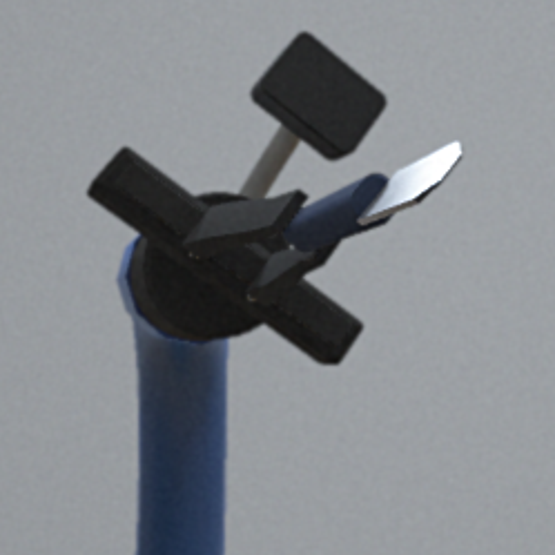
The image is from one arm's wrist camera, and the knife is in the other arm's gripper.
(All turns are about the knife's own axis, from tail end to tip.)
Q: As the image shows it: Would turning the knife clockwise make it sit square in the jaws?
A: no
